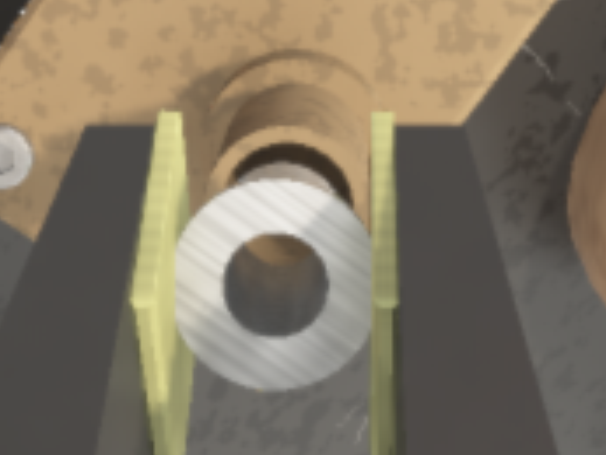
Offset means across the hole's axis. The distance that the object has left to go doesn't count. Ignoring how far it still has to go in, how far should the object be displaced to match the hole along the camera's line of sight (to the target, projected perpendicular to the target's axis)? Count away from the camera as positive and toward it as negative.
+1.9 mm
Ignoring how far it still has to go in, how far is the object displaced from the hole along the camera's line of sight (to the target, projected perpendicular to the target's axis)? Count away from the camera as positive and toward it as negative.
-1.9 mm
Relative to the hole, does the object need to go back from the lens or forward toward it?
Back from the lens, 1.9 mm.
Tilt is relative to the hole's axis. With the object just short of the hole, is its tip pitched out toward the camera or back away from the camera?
Back away from the camera
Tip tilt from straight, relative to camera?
9° away from the camera.
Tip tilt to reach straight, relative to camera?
9° toward the camera.
